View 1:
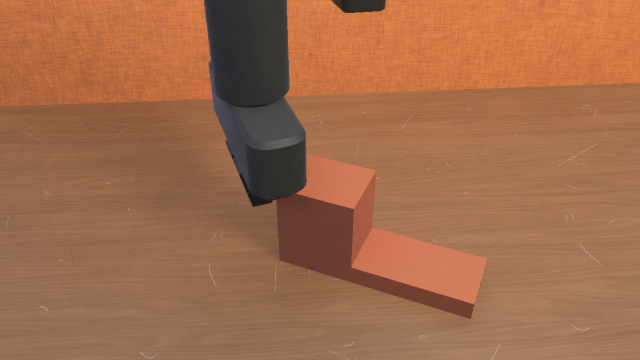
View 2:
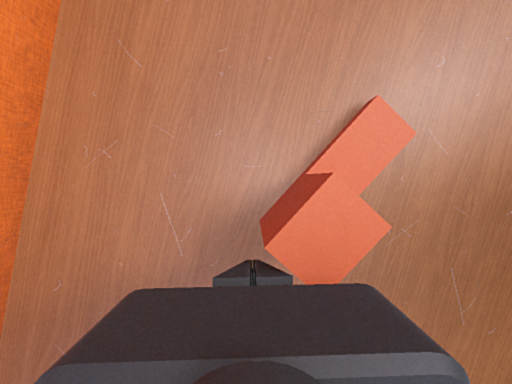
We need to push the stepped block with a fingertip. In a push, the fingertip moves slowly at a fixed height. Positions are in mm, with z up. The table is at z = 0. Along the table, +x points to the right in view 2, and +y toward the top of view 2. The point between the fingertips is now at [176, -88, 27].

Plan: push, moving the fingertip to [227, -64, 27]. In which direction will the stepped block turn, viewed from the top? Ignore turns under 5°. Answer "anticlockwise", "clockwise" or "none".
anticlockwise
